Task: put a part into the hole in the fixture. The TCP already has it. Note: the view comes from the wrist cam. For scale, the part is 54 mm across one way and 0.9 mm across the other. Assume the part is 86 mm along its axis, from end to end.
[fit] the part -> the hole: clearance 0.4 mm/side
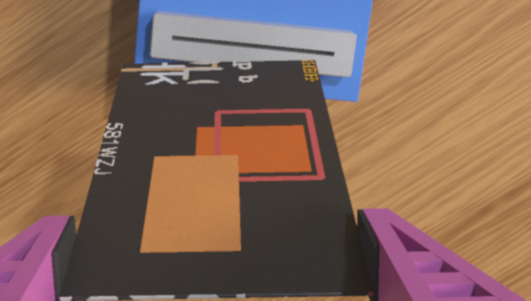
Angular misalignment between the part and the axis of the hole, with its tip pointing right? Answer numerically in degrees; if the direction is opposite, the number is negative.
0.3
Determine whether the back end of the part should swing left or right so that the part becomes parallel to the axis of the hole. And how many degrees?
0.3° right
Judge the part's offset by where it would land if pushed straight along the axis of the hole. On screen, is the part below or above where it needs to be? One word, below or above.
above
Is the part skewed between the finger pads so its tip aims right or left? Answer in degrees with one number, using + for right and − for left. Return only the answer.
0.6
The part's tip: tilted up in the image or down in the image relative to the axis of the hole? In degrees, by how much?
16.6° up
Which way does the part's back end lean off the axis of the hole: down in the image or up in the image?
Down
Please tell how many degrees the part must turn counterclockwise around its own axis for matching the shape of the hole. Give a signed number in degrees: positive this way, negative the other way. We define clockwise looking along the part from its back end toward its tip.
-7.2
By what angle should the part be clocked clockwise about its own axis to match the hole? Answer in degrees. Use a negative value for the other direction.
7.2
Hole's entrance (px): [253, 45]
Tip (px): [219, 62]
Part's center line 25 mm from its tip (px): [218, 109]
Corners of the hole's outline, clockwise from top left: [173, 35], [332, 51], [332, 56], [173, 40]
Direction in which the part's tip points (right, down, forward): [0.00, -0.48, 0.88]
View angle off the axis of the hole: 10.3°
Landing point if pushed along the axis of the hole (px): [219, 41]
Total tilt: 16.6°
